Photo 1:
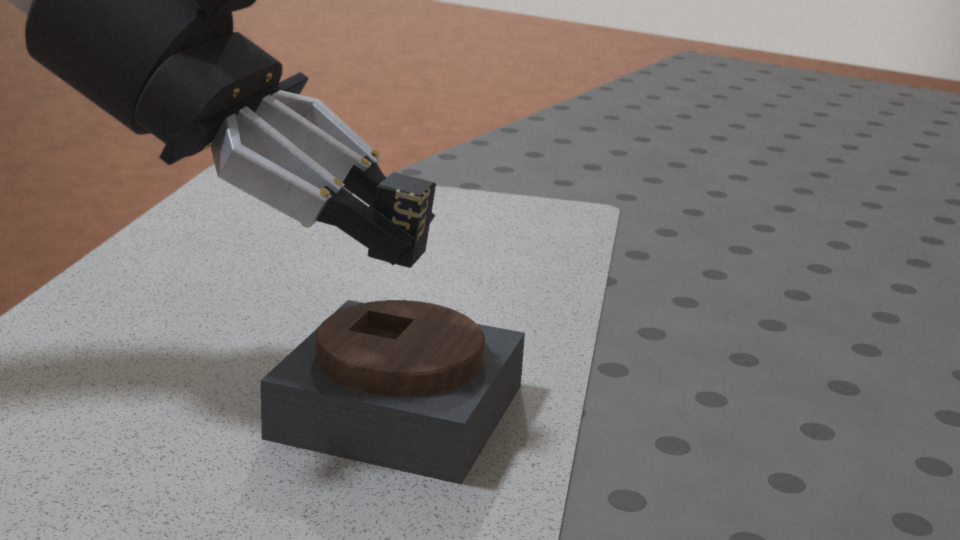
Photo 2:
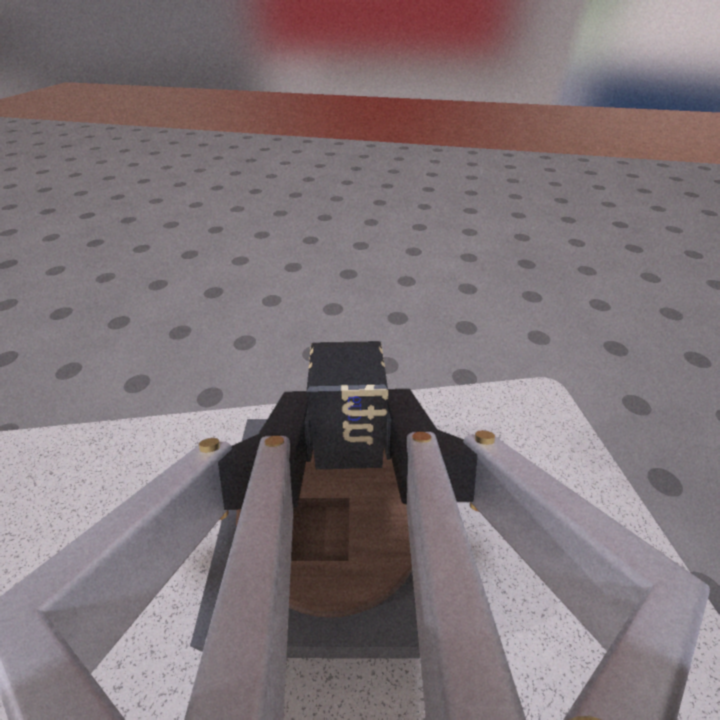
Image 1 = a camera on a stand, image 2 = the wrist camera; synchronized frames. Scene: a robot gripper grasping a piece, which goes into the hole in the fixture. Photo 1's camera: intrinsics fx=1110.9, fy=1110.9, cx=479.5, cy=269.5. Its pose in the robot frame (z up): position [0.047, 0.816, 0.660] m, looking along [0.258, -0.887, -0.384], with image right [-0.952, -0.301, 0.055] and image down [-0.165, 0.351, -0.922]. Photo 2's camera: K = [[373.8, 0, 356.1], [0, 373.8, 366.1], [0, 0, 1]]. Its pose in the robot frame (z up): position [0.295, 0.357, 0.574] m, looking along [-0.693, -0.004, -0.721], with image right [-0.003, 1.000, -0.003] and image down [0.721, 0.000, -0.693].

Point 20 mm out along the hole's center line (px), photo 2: [314, 507]
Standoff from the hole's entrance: 45.0 mm
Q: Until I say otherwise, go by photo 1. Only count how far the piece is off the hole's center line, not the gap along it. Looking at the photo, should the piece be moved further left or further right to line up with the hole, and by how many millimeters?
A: Further left, 6.4 mm
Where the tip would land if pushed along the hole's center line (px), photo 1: [394, 339]
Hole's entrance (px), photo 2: [318, 527]
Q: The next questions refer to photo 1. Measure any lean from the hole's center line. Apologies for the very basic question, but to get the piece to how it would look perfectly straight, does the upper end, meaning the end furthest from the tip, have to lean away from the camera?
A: Yes
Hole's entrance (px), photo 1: [381, 324]
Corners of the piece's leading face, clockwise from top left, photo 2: [321, 423], [374, 421], [379, 467], [318, 468]
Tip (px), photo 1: [396, 255]
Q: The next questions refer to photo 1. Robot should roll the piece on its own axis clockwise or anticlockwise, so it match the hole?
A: clockwise
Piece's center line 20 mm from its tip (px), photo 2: [347, 403]
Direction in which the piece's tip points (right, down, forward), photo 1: [-0.16, 0.90, 0.41]
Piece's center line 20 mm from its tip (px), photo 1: [402, 216]
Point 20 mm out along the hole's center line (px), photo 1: [382, 288]
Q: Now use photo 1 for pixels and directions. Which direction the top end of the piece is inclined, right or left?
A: It is inclined to the right.
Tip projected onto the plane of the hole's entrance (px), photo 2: [350, 499]
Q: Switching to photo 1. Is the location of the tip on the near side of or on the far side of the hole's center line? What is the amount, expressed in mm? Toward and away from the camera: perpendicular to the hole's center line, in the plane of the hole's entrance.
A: 16.8 mm to the near side
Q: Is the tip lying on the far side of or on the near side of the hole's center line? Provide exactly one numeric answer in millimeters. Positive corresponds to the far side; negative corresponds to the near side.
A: -16.8
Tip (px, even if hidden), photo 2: [348, 443]
